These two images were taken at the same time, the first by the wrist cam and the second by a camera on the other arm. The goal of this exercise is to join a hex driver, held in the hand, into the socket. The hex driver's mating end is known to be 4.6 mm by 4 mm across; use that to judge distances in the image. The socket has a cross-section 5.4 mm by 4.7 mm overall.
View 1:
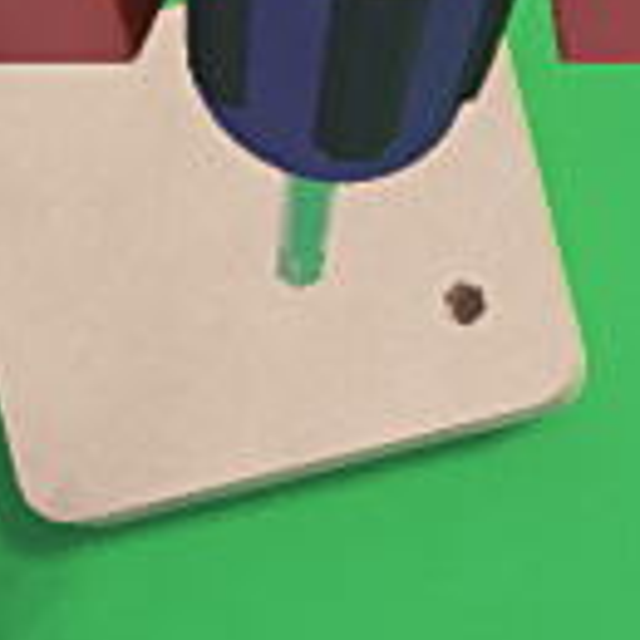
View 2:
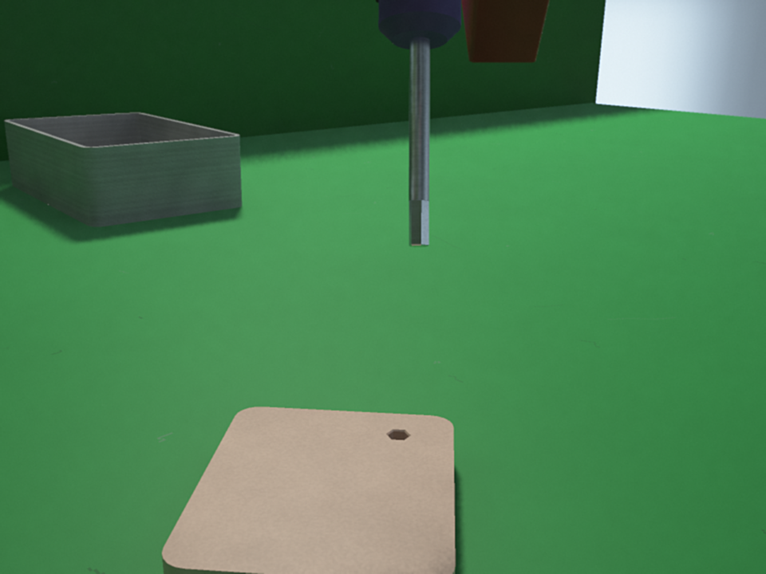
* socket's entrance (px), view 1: (463, 304)
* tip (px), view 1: (298, 266)
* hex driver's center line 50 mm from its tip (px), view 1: (331, 48)
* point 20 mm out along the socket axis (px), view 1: (420, 273)
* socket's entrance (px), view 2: (398, 434)
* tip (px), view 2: (418, 246)
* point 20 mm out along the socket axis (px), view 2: (400, 359)
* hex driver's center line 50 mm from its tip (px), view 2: (419, 24)
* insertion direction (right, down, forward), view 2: [-0.02, 0.95, 0.31]
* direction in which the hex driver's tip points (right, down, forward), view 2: [-0.01, 1.00, -0.05]
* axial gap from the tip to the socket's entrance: 49 mm
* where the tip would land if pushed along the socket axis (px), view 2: (412, 445)
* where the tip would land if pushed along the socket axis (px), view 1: (430, 344)

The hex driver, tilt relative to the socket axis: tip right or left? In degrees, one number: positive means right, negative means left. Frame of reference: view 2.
+1

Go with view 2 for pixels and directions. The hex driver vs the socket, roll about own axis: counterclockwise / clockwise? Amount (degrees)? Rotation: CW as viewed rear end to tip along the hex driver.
clockwise, 14°

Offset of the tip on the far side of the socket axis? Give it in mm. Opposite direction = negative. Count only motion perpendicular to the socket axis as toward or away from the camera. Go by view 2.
-5

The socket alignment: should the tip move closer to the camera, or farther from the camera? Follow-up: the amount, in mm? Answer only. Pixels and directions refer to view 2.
farther, 5 mm

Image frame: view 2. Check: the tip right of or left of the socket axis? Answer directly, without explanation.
right

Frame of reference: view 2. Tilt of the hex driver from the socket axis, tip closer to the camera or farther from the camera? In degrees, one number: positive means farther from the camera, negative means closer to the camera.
-21

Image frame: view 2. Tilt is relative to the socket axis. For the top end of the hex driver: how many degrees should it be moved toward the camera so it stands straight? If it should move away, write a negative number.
+21°

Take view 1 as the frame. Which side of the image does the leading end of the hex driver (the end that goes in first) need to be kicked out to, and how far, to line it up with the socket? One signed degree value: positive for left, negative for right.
-20°

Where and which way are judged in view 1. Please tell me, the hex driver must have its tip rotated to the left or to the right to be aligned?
To the right.
